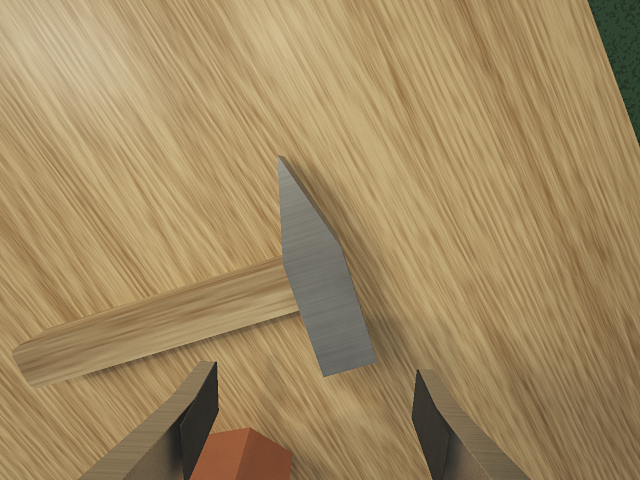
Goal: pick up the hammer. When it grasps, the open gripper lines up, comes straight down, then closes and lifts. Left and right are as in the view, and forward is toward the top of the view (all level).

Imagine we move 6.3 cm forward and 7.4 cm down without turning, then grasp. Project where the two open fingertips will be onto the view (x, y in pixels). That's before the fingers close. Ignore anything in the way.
(250, 203) and (385, 208)

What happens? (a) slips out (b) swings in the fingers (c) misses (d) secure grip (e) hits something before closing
b

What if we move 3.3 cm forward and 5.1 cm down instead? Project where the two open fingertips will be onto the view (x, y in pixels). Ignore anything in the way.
(244, 266) and (391, 271)

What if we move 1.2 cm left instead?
(186, 386) and (382, 394)

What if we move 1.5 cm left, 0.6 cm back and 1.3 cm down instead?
(194, 378) and (371, 385)

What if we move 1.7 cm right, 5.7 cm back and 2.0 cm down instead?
(274, 464) and (432, 470)

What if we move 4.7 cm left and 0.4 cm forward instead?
(96, 376) and (292, 384)

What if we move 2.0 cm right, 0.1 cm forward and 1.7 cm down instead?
(276, 360) and (450, 366)
